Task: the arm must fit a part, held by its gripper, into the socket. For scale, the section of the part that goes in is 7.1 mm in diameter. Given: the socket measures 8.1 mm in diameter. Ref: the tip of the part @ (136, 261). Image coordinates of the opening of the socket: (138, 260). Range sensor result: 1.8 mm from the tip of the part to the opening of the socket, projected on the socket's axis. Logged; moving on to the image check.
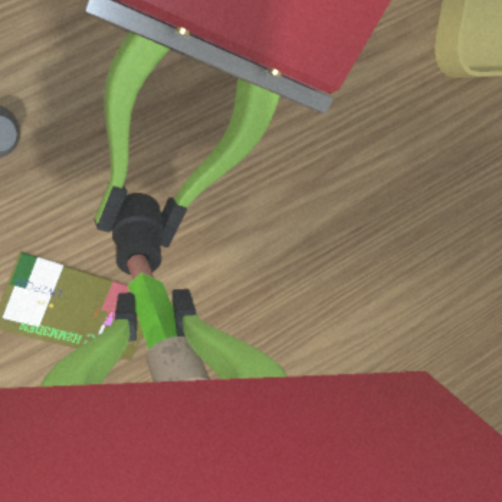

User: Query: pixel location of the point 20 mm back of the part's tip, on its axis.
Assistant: (152, 303)
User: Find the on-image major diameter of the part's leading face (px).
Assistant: 20
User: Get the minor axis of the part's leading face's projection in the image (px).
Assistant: 14
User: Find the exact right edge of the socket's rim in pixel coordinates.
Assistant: (149, 260)
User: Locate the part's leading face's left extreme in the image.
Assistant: (127, 263)
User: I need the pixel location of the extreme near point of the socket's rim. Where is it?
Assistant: (138, 252)
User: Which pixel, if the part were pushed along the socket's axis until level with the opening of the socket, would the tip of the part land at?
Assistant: (136, 257)
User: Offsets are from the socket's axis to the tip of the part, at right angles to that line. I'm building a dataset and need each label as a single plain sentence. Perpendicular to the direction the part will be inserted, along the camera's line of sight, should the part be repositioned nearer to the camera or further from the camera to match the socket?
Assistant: It should be repositioned further from the camera.
